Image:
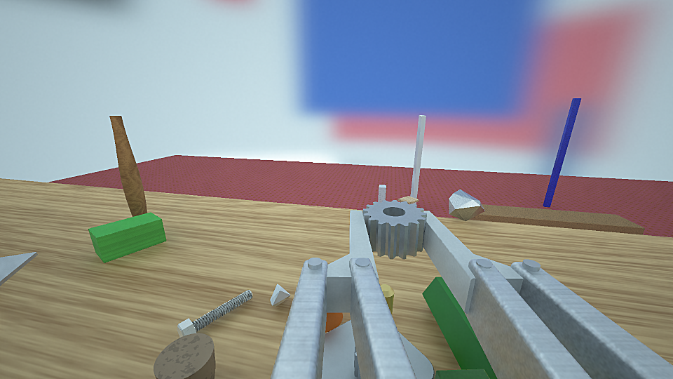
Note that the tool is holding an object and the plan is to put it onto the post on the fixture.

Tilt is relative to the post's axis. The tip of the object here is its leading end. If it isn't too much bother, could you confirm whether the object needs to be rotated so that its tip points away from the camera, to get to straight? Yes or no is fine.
No
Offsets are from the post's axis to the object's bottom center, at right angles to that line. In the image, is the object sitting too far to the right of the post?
Yes
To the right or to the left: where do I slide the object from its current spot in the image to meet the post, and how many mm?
To the left, 1.7 mm
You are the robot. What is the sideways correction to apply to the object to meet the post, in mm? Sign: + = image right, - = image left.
-1.7 mm
